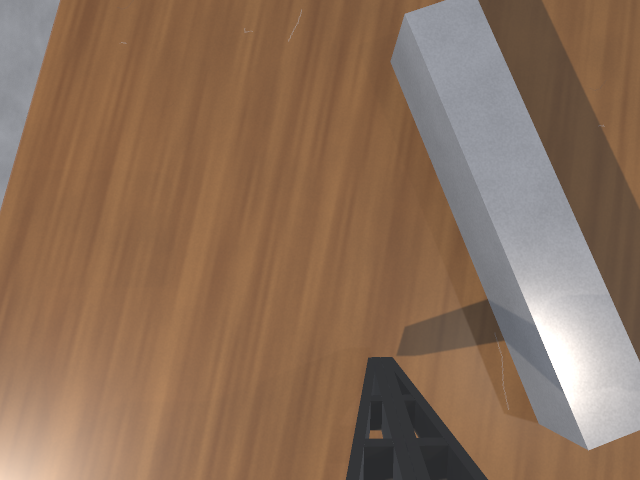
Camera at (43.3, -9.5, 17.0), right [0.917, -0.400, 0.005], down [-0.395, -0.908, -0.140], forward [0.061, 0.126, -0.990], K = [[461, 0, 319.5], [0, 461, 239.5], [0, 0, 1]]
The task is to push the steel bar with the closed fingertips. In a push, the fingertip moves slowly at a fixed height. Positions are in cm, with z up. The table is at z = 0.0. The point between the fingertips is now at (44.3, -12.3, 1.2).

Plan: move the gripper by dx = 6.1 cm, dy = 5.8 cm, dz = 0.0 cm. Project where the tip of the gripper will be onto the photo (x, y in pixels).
(468, 144)

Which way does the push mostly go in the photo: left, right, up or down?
up

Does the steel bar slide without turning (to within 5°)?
No.
